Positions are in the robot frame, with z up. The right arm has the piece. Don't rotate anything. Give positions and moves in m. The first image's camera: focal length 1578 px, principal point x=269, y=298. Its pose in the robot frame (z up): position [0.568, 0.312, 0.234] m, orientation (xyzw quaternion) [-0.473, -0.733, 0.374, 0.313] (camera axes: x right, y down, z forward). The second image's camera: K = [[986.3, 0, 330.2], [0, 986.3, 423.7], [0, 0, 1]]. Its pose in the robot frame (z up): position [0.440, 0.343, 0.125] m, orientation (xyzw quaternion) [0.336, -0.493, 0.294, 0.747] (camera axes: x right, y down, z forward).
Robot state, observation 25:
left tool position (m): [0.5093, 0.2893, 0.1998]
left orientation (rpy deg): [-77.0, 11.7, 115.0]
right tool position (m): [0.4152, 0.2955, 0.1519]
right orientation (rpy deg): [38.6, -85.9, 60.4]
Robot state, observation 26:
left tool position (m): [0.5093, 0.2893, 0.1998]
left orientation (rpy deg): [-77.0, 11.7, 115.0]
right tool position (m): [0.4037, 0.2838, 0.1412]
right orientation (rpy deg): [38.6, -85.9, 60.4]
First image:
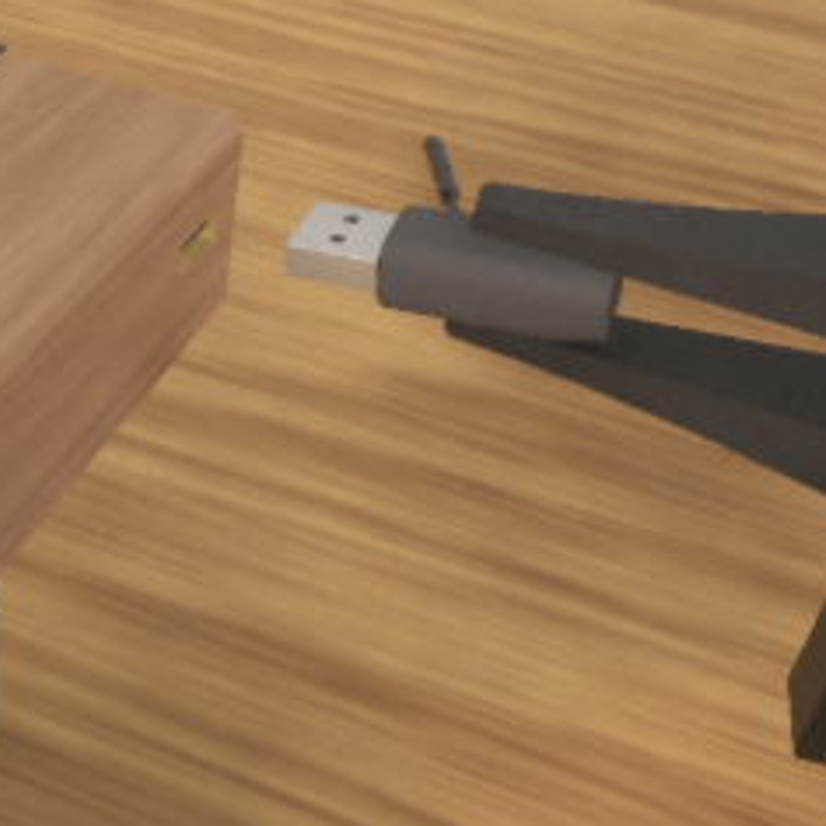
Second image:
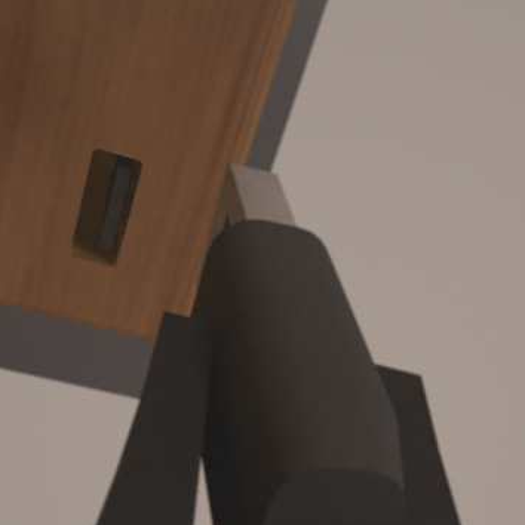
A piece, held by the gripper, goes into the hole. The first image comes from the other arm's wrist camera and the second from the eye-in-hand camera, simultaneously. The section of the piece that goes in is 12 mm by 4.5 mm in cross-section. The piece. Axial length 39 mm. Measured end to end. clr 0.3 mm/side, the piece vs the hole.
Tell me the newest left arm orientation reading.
[-77.0, 11.7, 115.0]
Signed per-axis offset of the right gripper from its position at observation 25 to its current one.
[-0.0115, -0.0117, -0.0107]
